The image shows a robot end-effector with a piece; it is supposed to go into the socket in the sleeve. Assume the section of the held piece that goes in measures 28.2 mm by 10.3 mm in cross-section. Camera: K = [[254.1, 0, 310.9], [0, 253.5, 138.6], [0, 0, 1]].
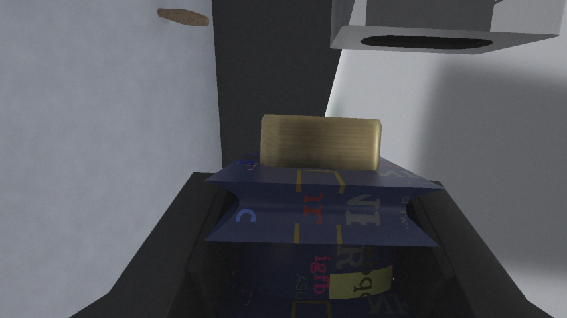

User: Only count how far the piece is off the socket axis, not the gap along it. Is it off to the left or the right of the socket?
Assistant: left
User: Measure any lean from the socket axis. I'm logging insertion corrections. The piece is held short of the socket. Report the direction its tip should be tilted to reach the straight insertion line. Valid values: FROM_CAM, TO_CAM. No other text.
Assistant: TO_CAM
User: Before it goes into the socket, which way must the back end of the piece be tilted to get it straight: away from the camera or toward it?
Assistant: The back end must be tilted 6° away from the camera.
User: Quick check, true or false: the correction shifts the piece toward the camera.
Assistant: False
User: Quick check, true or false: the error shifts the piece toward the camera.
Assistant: True
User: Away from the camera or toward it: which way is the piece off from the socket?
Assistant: toward
